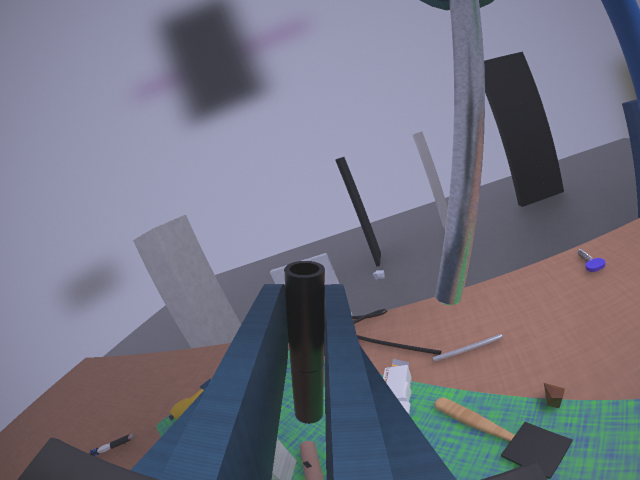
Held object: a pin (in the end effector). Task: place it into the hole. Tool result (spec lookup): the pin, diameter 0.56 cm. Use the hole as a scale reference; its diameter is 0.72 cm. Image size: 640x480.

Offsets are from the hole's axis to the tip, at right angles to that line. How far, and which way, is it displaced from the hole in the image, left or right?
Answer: 32.0 mm right

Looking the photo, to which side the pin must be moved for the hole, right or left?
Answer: Left

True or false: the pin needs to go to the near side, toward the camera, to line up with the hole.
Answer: False

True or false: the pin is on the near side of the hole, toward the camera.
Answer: True

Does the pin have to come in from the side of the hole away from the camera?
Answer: No
